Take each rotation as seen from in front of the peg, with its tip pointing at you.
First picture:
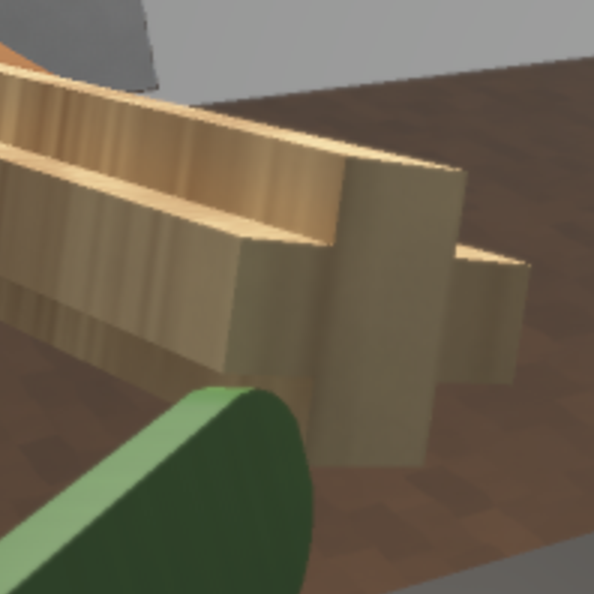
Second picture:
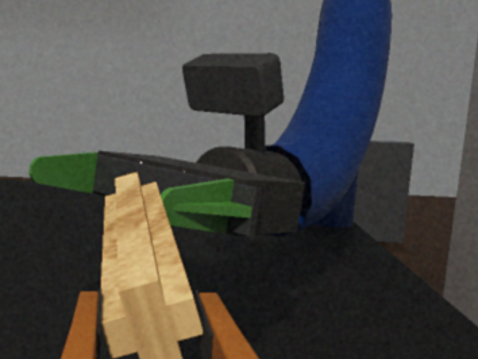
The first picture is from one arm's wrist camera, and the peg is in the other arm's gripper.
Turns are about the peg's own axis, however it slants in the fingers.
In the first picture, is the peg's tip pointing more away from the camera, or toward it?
Toward
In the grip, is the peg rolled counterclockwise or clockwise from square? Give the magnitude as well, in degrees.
18° clockwise
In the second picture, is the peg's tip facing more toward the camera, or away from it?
Away
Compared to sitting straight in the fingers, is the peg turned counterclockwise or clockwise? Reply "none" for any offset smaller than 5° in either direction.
Clockwise
